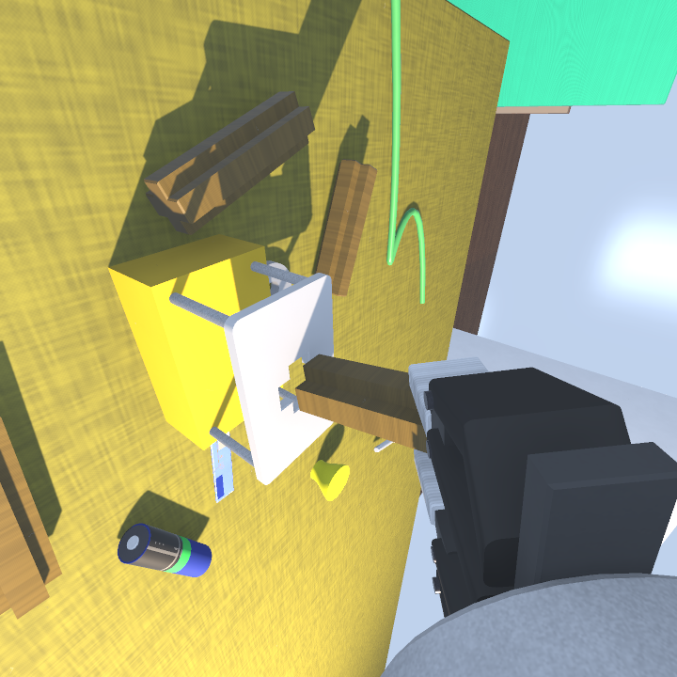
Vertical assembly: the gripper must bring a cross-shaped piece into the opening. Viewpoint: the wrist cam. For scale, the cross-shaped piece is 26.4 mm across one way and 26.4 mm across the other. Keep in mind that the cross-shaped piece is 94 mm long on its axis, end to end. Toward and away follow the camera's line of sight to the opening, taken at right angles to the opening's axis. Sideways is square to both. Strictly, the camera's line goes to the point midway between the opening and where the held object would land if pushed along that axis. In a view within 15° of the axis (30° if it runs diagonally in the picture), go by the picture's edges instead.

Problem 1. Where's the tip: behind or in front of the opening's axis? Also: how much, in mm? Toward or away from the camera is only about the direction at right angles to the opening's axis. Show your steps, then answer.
Tip at [314, 384], opening at [301, 383]
Gap along the axis ≈ 5.4 mm
Pushed straight in, it lands at [305, 379]
Its miss has a component of 2.2 px away from the viewer
Scale that way ≈ 1.18 px/mm
Offset = 2.2 / 1.18 = 1.9 mm
Answer: 1.9 mm behind
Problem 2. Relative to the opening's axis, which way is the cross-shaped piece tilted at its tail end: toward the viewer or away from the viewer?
toward
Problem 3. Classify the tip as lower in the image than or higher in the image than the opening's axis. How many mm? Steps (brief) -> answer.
Tip at [314, 384], opening at [301, 383]
Gap along the axis ≈ 5.4 mm
Pushed straight in, it lands at [305, 379]
Its miss has a component of 4.8 px toward the top of the picture
Scale that way ≈ 2.15 px/mm
Offset = 4.8 / 2.15 = 2.2 mm
Answer: 2.2 mm higher
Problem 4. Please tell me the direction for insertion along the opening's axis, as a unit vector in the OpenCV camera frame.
[-0.79, -0.32, 0.52]
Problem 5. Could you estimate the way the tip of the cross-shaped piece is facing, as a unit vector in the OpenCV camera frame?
[-0.81, -0.14, 0.57]
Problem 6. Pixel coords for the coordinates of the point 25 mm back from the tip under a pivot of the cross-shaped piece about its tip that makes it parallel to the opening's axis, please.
[358, 406]
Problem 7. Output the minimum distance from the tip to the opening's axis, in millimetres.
2.9
